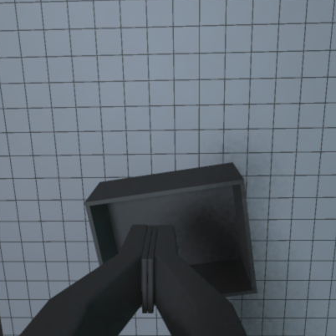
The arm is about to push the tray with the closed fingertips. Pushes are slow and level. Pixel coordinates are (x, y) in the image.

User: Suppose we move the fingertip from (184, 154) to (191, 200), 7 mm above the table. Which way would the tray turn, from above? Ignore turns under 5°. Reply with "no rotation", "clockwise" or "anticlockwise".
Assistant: clockwise

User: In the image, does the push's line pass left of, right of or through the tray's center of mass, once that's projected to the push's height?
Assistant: Right of it

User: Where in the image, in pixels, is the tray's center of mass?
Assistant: (173, 230)

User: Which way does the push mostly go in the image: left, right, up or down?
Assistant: down
